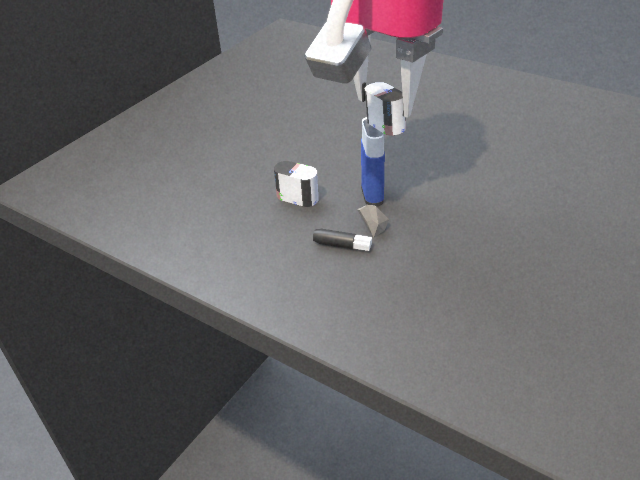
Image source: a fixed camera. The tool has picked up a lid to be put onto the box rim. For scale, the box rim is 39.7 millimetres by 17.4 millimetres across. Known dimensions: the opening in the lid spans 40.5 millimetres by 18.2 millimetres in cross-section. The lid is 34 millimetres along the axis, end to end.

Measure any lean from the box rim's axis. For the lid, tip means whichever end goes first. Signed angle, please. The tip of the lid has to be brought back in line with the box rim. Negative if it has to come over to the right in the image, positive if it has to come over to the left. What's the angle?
4.2°
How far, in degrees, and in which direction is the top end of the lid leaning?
4.2° to the left
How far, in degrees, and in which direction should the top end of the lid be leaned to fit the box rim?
4.2° to the right
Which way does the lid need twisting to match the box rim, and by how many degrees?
Clockwise, 24.1°
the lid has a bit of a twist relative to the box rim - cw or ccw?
ccw
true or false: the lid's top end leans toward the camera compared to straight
false
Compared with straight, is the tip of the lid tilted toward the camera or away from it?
The tip is tilted 2.8° toward the camera.
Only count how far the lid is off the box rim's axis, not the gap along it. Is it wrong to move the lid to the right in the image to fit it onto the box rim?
Yes
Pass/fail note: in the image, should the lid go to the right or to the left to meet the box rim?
To the left
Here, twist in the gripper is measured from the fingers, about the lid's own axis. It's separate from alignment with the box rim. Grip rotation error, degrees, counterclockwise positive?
-19.1°
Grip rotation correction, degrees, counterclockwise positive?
+19.1°
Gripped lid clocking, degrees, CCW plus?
-19.1°
